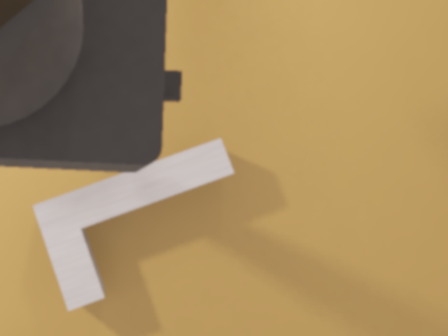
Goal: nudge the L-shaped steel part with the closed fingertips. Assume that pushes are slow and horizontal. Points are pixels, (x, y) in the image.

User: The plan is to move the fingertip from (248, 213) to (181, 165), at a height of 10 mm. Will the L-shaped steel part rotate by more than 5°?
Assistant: Yes
